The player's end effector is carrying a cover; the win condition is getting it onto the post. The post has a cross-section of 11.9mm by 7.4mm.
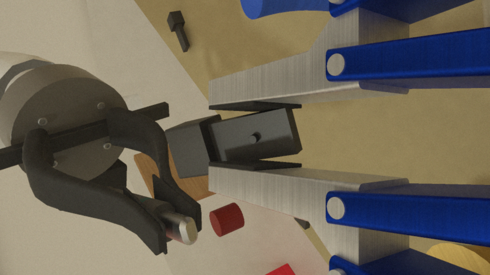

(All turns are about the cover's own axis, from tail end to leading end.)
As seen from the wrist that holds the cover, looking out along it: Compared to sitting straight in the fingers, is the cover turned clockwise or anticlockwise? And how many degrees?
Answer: anticlockwise, 15.6 degrees
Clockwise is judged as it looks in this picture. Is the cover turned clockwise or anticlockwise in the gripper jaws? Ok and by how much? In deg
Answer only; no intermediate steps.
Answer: anticlockwise, 15.6 degrees
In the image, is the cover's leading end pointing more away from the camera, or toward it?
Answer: away
